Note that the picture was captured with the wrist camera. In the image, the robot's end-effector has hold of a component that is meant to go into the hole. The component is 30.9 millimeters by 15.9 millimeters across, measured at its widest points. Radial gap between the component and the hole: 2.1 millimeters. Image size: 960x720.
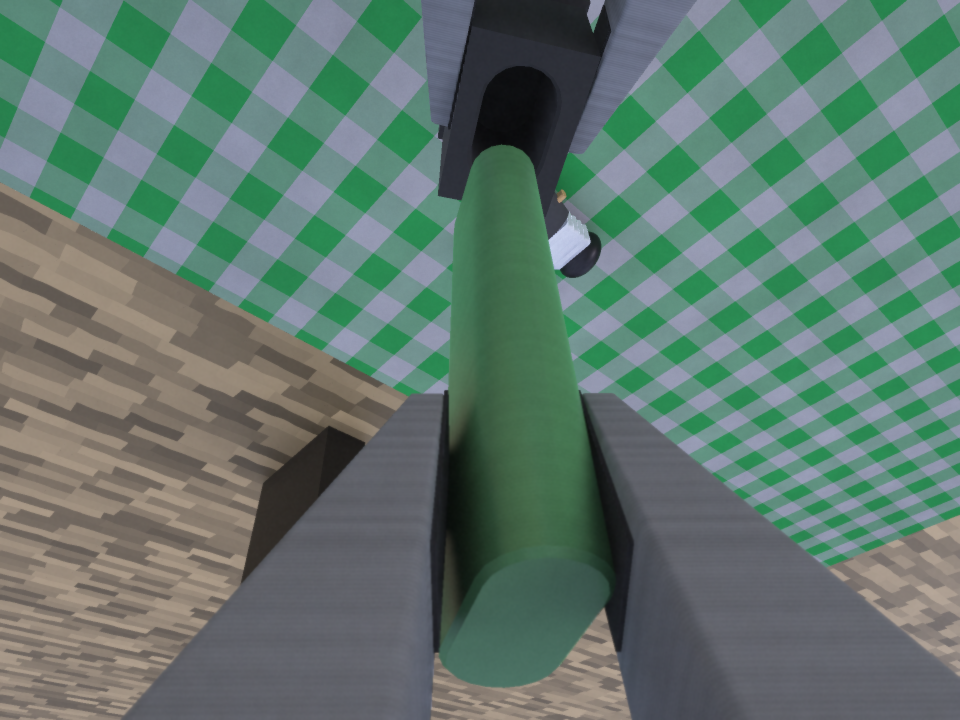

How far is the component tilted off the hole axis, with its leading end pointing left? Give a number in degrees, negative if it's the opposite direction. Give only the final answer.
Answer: 1
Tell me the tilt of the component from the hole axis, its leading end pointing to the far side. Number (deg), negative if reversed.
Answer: 7
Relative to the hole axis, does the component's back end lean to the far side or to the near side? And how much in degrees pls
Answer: near side, 7 degrees
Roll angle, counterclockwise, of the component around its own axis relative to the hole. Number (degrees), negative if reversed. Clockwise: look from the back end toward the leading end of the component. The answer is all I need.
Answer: -4
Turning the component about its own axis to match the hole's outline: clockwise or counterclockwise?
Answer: counterclockwise
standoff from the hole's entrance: 27.0 mm
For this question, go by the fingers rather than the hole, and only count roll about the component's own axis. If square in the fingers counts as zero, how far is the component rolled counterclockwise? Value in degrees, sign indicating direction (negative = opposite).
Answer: -16
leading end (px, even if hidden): (493, 202)
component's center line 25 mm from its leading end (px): (496, 252)
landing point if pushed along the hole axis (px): (491, 150)
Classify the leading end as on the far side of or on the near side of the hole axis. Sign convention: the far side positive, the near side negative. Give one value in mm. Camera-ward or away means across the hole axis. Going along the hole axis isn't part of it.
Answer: 5.0
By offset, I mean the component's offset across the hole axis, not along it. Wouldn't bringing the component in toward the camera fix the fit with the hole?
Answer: Yes
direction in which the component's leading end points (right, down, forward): [-0.01, -0.63, 0.78]
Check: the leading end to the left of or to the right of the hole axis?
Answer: left
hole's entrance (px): (512, 132)
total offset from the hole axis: 7.9 mm
